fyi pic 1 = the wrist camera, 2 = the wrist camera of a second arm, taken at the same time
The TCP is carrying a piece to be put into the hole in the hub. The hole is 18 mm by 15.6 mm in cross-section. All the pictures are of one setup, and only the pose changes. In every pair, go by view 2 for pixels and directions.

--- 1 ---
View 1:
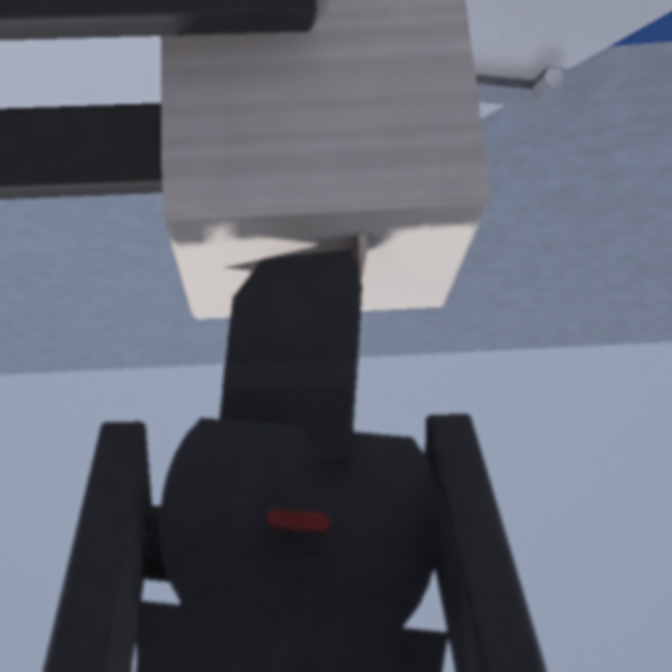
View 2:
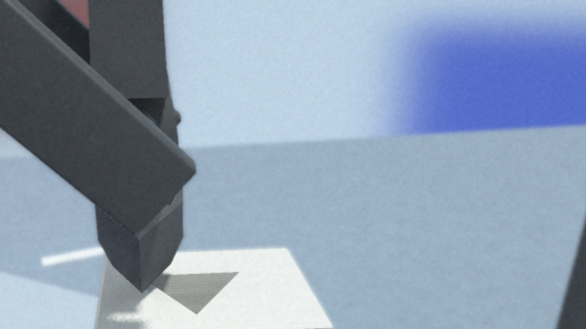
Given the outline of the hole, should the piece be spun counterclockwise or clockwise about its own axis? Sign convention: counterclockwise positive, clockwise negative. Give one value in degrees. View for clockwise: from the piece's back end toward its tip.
0
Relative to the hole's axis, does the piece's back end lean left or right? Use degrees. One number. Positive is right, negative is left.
0

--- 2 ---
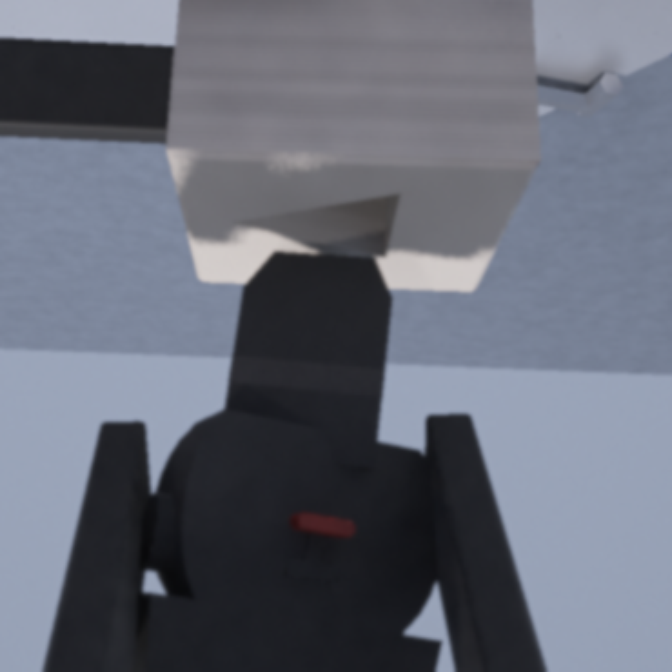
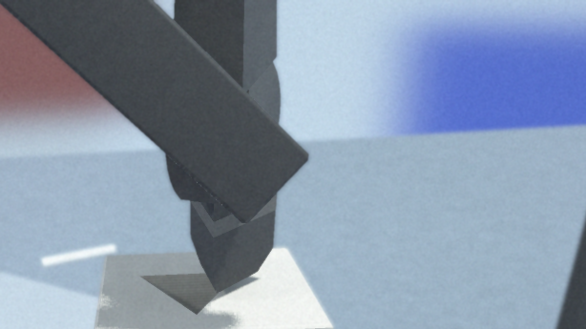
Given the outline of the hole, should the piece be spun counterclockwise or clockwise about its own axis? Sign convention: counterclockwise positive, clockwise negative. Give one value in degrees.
20
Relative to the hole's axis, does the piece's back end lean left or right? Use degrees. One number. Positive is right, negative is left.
1

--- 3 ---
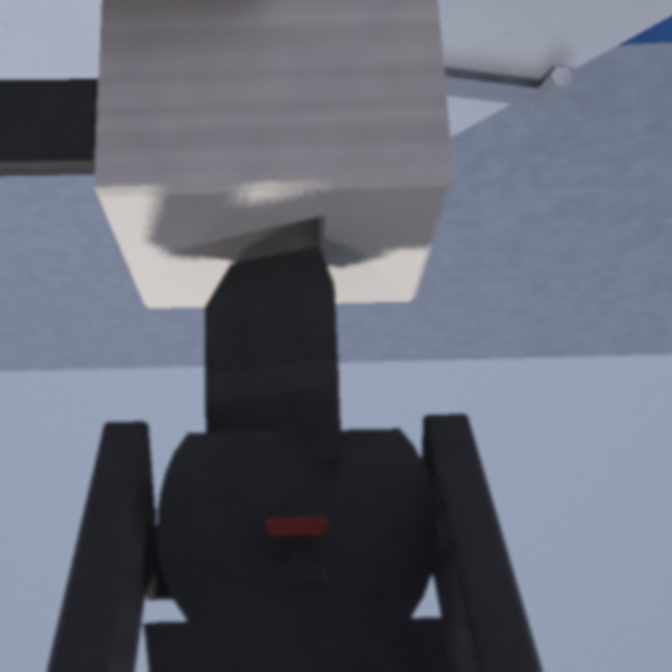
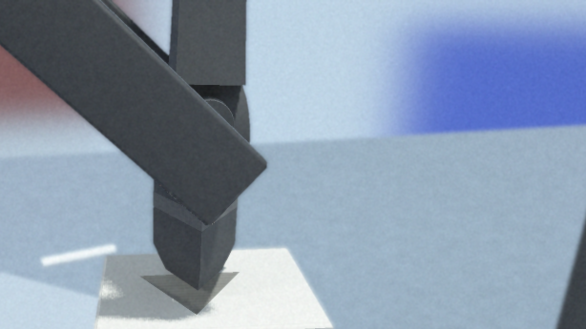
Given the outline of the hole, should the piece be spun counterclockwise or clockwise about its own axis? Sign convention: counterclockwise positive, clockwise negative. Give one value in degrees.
0
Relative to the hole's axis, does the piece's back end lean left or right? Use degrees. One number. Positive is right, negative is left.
2

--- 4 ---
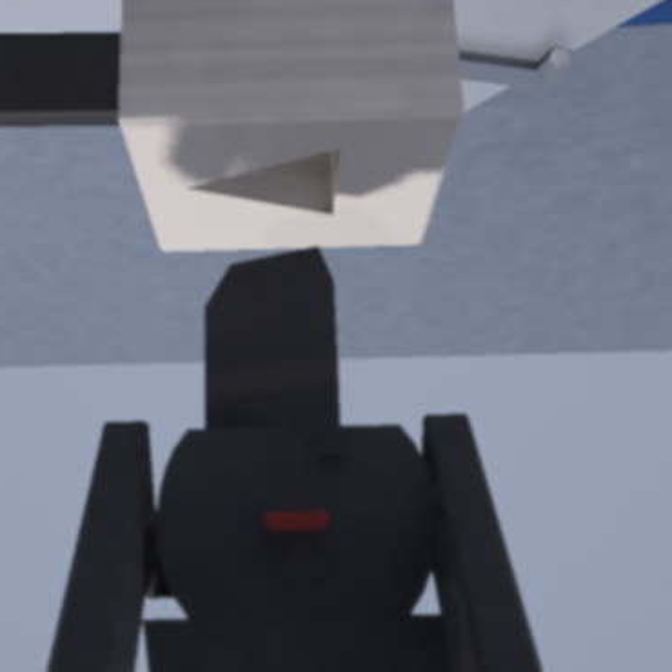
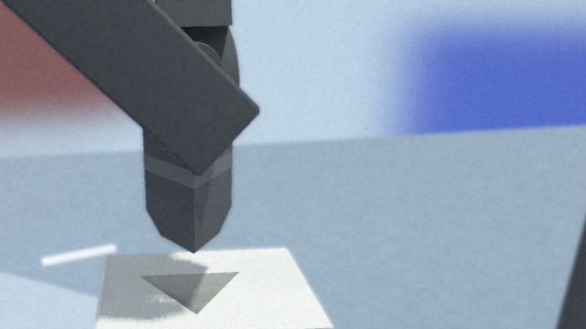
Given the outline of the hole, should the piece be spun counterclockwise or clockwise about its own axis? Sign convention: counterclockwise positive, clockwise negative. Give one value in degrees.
0
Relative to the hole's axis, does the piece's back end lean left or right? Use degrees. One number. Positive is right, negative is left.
0

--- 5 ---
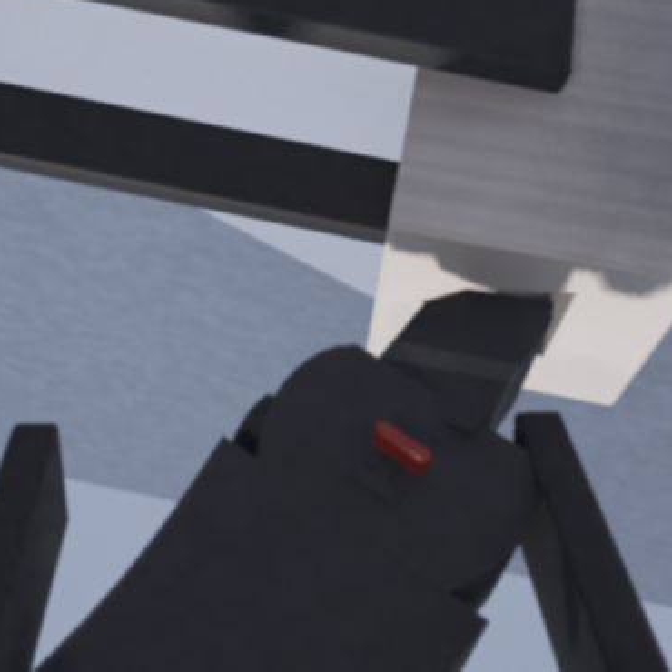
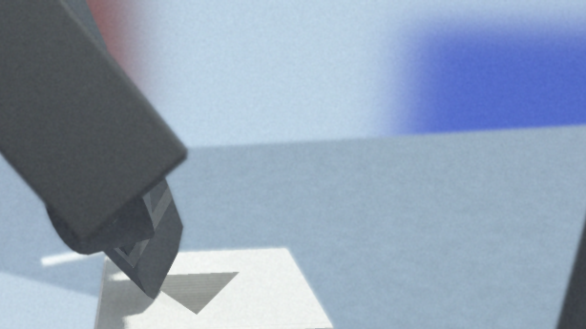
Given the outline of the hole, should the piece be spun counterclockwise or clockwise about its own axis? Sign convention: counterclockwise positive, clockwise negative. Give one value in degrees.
0
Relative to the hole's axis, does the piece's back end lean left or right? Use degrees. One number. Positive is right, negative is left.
-14
